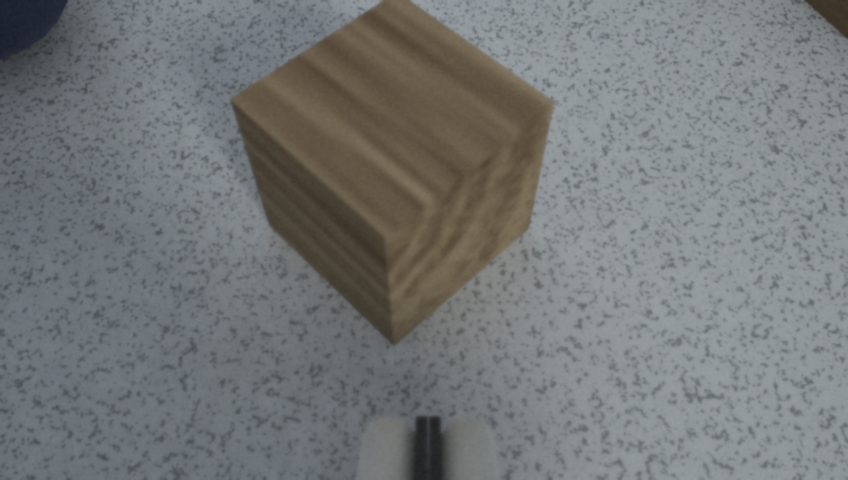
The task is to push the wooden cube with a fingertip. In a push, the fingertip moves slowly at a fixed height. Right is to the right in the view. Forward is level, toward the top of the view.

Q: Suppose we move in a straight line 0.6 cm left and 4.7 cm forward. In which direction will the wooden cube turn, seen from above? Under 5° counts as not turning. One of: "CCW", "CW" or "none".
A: CW
